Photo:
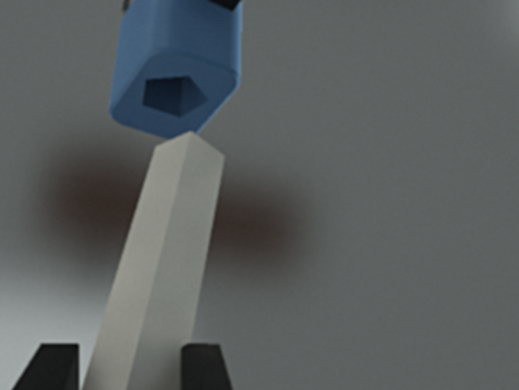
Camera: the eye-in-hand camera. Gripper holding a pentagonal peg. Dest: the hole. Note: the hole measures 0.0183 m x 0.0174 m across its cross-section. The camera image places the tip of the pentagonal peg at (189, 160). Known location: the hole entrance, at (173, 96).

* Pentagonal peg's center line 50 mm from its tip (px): (148, 331)
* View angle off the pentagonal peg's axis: 39.4°
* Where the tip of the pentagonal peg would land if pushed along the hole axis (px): (194, 74)
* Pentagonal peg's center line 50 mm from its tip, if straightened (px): (177, 377)
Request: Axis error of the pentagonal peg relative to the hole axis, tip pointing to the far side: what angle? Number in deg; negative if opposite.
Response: +18.0
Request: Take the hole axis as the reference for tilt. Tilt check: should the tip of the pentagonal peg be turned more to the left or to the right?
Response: left
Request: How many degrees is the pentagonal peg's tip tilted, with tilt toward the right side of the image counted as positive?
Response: 7.0°
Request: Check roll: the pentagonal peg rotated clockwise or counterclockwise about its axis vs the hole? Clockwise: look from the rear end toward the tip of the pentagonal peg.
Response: Counterclockwise
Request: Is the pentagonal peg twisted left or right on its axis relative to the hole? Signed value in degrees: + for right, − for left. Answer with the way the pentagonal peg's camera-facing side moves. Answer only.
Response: -24.9
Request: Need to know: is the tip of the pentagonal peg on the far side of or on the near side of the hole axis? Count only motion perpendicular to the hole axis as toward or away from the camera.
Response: Near side
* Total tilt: 19.3°
